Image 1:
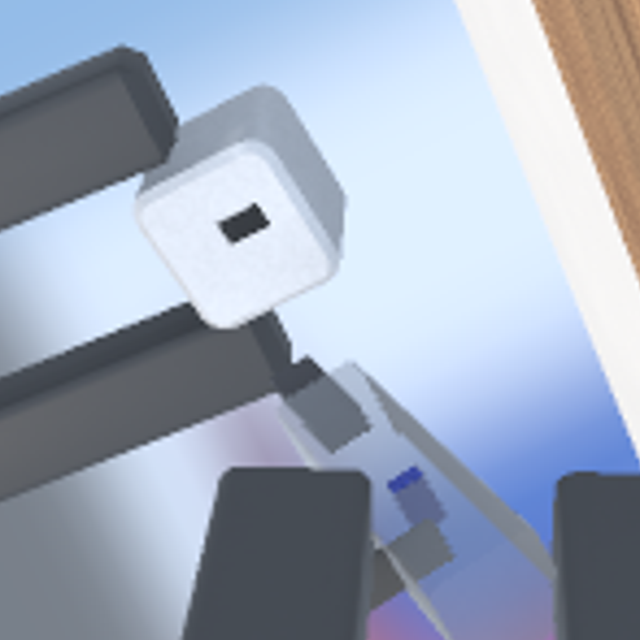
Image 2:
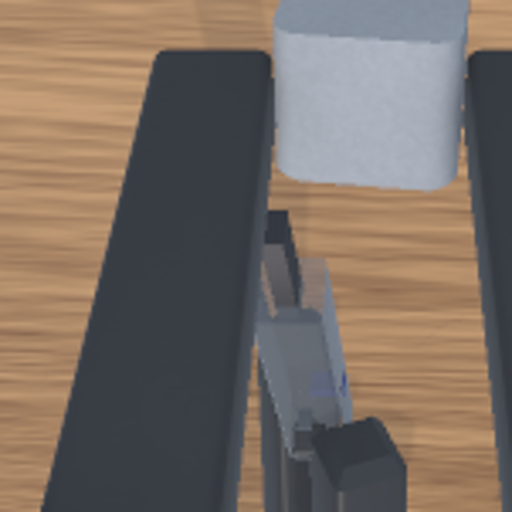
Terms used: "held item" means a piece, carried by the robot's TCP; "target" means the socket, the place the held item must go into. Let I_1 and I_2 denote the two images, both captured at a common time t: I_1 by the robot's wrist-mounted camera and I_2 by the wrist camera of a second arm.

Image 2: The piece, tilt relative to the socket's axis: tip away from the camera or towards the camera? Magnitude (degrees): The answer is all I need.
22.5° towards

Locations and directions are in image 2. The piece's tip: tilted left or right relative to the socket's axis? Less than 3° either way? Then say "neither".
Left

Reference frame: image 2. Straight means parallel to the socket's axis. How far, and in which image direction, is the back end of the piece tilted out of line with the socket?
5.0° to the right

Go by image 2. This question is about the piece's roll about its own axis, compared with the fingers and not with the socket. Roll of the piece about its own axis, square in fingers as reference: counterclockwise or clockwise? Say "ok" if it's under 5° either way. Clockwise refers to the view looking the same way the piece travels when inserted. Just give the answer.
Counterclockwise

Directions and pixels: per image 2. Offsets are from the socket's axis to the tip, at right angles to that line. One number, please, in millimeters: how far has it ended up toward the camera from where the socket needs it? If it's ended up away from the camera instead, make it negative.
-1.4 mm

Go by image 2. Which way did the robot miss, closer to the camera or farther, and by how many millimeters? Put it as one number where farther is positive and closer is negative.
+1.4 mm

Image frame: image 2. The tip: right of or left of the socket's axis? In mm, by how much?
11.8 mm left

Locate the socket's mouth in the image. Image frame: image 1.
(243, 224)

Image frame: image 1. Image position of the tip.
(294, 376)

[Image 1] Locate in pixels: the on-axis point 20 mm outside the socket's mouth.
(223, 320)

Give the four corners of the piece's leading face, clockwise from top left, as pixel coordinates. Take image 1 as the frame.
(268, 378), (308, 353), (320, 374), (281, 398)

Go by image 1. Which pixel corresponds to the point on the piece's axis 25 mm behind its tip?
(373, 462)

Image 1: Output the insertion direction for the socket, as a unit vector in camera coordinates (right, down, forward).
[-0.02, -0.55, 0.84]

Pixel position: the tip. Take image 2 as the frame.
(273, 226)

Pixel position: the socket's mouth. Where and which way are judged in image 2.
(388, 138)

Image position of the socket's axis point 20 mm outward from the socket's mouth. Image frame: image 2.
(384, 296)

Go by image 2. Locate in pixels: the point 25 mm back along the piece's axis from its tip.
(298, 335)

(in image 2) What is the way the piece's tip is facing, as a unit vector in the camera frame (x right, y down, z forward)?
[-0.06, -0.63, -0.77]

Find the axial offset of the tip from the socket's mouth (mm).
11.8

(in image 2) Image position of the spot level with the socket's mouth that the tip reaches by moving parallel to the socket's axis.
(270, 131)

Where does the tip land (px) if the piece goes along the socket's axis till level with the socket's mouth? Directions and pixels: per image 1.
(301, 318)
